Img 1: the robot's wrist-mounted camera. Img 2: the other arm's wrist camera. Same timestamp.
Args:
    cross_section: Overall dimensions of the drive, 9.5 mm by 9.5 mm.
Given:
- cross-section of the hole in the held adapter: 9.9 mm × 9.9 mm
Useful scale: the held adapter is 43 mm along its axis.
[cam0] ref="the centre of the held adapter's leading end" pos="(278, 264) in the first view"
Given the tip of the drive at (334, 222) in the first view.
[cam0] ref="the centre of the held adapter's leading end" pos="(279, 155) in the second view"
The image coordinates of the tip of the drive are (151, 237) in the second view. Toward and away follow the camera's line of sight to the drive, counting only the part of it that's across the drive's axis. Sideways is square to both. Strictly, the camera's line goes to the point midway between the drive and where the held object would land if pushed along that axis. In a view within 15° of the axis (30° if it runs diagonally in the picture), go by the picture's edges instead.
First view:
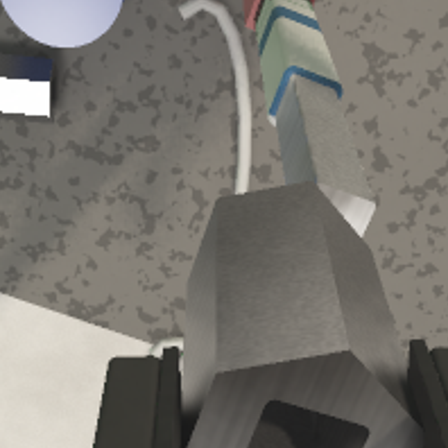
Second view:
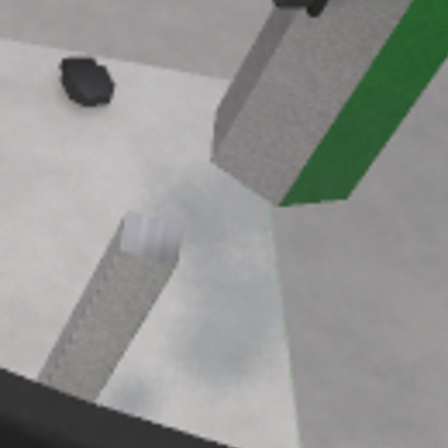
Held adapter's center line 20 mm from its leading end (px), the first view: (287, 339)
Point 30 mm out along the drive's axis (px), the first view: (357, 313)
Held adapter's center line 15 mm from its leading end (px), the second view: (324, 82)
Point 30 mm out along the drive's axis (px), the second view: (226, 107)
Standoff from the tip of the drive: 24.4 mm
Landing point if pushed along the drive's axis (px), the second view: (213, 258)
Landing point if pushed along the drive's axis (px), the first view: (270, 195)
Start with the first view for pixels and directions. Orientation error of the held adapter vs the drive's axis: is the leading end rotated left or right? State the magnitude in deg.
0°
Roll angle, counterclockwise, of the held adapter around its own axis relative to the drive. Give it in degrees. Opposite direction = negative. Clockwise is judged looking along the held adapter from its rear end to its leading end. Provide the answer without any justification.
1
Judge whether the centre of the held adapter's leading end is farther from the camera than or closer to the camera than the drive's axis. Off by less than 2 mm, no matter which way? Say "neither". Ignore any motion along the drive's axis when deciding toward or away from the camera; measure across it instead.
Closer
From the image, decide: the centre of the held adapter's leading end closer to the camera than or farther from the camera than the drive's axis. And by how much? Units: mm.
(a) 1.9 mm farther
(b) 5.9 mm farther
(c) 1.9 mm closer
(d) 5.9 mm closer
d
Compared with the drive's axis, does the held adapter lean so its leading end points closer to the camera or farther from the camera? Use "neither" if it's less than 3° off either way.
neither
